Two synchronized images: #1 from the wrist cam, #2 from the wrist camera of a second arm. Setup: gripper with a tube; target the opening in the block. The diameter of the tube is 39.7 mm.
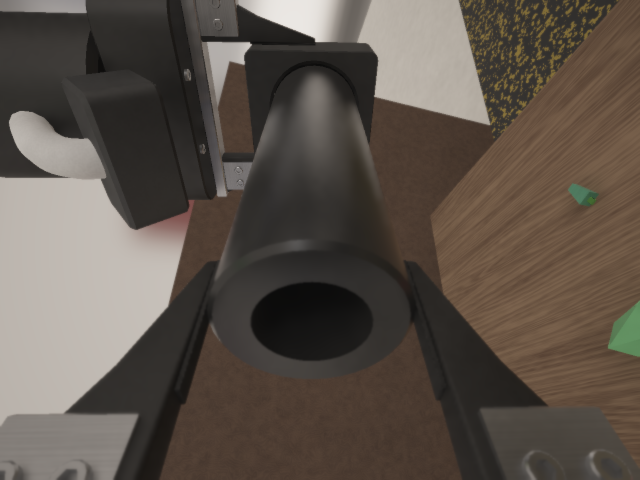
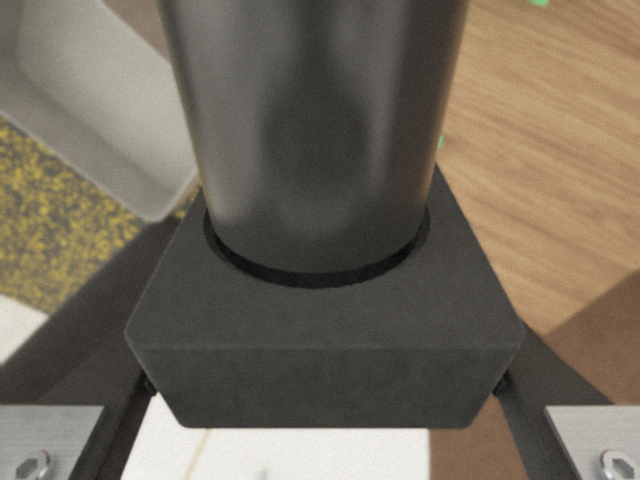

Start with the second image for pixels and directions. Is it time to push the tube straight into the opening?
Yes. It's lined up and straight, so guide it straight in.
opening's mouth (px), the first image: (314, 110)
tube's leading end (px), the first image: (314, 111)
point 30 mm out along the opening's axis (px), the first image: (314, 133)
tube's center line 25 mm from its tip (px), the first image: (314, 130)
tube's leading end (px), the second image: (317, 199)
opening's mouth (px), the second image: (317, 207)
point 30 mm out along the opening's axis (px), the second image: (314, 28)
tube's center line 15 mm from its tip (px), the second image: (315, 122)
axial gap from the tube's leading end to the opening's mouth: 0.18 cm
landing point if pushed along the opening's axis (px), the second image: (317, 207)
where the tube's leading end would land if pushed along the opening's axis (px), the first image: (314, 110)
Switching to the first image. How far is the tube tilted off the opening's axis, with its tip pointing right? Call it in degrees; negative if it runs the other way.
0
